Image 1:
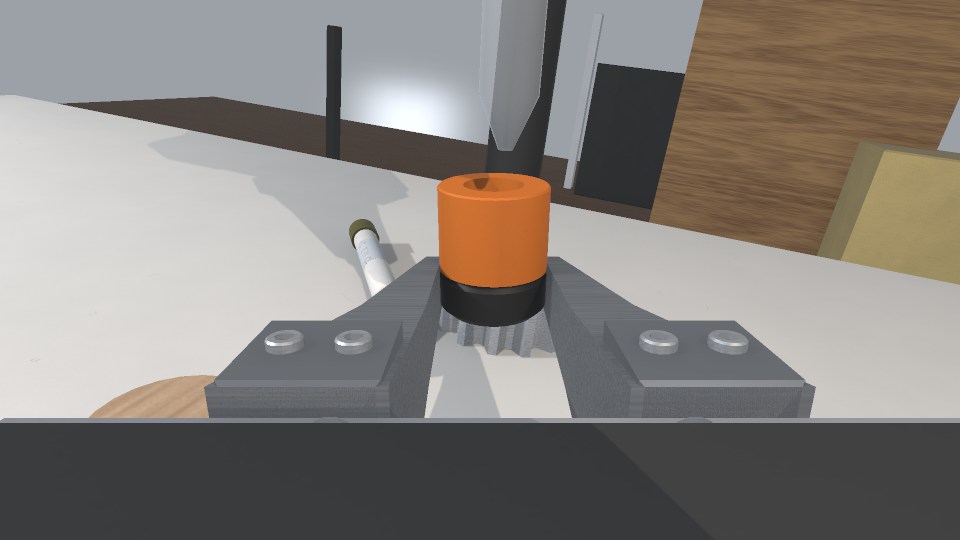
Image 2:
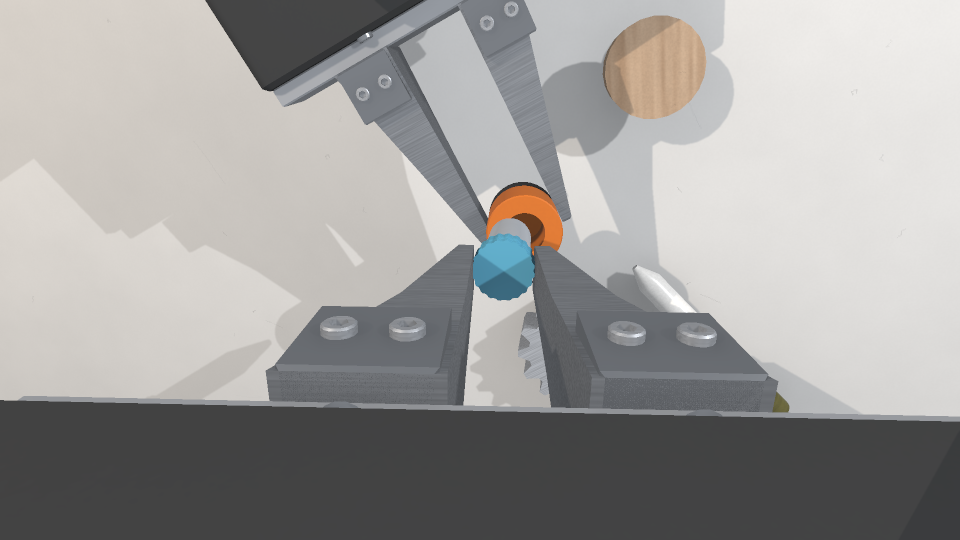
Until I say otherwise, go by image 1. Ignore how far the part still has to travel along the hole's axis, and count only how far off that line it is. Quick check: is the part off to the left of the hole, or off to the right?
It's off to the right.

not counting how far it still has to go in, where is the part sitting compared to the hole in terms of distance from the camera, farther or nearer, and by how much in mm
nearer, 4.6 mm

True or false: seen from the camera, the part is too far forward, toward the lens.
True

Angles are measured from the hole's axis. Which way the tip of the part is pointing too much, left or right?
It points too much to the left.

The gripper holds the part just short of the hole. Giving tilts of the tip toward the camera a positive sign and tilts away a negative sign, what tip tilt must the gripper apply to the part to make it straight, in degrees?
+2°

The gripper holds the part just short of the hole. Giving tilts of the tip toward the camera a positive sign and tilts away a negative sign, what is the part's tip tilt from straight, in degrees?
-2°
